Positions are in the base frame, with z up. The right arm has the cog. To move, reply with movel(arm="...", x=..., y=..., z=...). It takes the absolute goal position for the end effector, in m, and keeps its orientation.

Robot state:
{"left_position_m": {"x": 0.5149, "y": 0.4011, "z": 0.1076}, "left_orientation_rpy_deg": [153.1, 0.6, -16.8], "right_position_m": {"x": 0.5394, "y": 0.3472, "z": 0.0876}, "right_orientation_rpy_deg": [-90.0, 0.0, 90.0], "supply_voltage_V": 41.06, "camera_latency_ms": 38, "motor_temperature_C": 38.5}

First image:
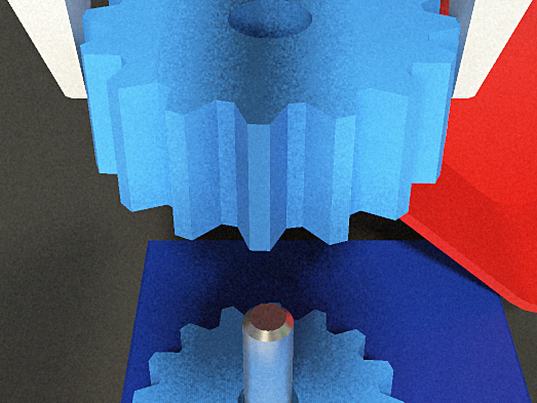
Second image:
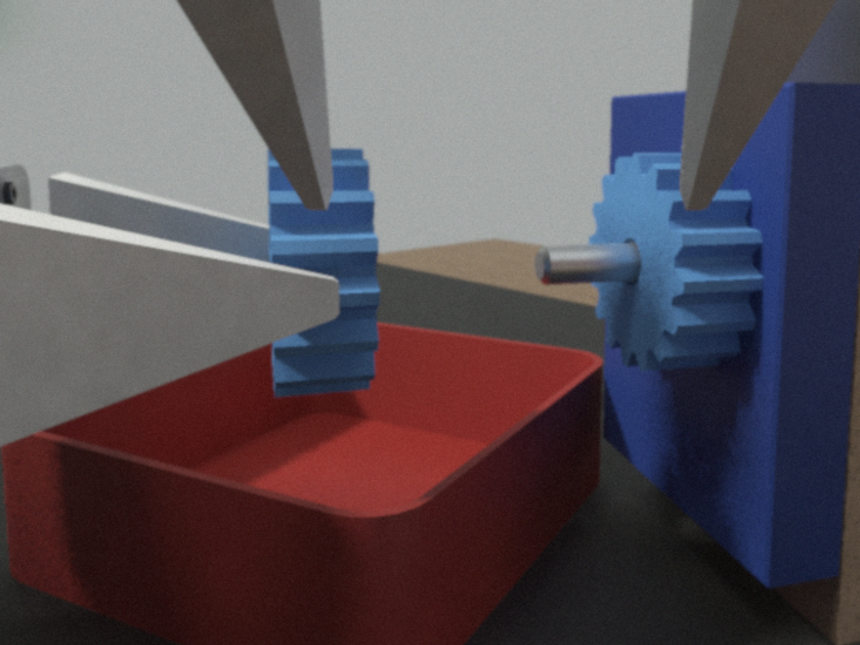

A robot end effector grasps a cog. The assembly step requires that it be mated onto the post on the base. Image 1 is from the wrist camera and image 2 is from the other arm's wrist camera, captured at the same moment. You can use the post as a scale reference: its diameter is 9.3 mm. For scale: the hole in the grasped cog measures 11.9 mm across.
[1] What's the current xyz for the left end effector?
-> {"x": 0.5149, "y": 0.4011, "z": 0.1076}
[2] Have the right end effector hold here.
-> movel(arm="right", x=0.5394, y=0.3472, z=0.0876)
